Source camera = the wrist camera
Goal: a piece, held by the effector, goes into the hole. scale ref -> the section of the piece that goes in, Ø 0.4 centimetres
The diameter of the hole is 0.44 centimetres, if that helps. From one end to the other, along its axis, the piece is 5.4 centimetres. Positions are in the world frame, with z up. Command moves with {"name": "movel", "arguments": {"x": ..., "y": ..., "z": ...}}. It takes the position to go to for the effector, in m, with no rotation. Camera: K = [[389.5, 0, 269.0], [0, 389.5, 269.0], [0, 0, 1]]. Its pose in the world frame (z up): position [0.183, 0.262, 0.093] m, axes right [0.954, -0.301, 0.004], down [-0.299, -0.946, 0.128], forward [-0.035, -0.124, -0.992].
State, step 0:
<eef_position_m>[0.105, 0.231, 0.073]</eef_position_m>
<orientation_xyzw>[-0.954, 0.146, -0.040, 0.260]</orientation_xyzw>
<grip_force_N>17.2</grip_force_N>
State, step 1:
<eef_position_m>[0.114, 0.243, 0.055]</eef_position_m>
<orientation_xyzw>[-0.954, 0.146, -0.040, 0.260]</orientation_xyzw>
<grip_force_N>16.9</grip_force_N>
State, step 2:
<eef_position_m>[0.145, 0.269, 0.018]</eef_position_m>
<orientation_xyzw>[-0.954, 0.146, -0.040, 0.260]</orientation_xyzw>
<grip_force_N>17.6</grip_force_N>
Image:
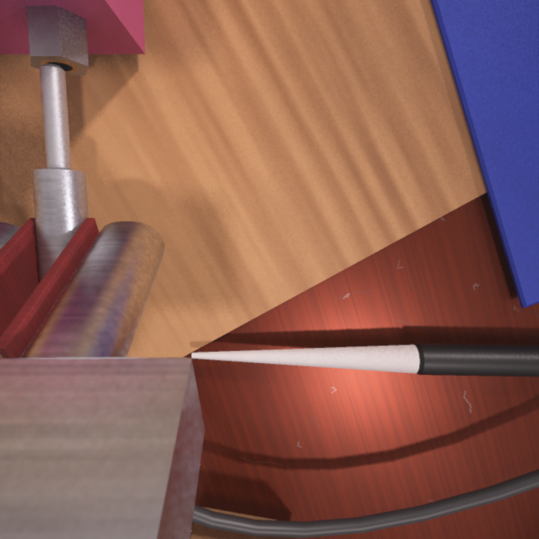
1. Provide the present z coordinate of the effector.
0.018 m
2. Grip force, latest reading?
17.6 N
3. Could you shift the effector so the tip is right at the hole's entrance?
{"name": "movel", "arguments": {"x": 0.145, "y": 0.270, "z": 0.015}}
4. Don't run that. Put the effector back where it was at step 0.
{"name": "movel", "arguments": {"x": 0.105, "y": 0.231, "z": 0.073}}
